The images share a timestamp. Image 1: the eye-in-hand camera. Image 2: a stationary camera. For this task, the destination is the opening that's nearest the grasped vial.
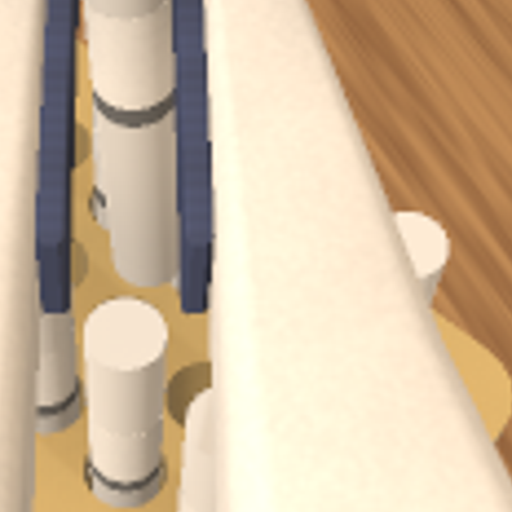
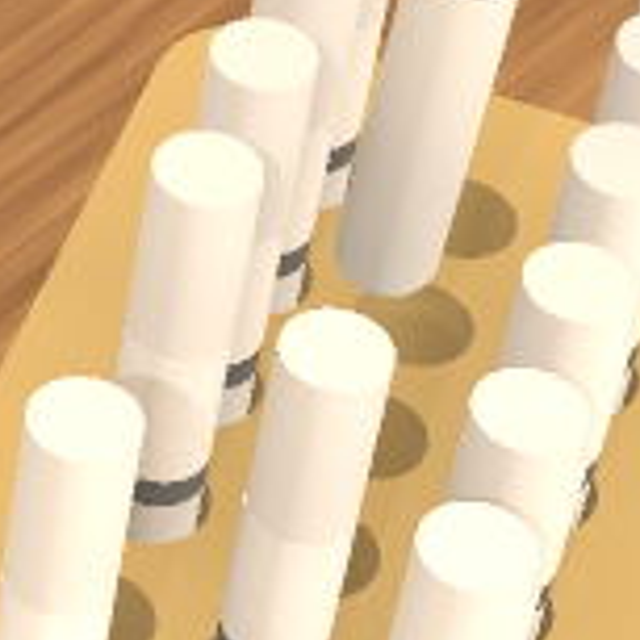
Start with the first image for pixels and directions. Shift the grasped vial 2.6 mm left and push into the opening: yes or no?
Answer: No. Tilt the grasped vial's top 3 degrees right, pivoting on its tip. Then make that move, and guide it straight in.
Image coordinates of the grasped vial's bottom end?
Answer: (148, 260)
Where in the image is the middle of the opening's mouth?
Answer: (125, 329)
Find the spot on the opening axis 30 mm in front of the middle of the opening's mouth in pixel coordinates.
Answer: (125, 200)
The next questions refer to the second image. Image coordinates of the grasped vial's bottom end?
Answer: (383, 262)
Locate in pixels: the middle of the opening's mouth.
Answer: (366, 433)
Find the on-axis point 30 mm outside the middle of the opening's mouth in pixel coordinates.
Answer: (430, 160)
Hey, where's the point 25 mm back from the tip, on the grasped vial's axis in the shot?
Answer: (449, 29)
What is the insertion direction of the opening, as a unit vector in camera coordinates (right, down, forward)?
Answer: [-0.02, 0.68, 0.73]
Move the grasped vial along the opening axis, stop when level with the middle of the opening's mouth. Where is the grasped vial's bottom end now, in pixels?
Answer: (349, 411)
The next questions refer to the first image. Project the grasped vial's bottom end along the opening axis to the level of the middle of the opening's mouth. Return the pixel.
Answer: (146, 328)
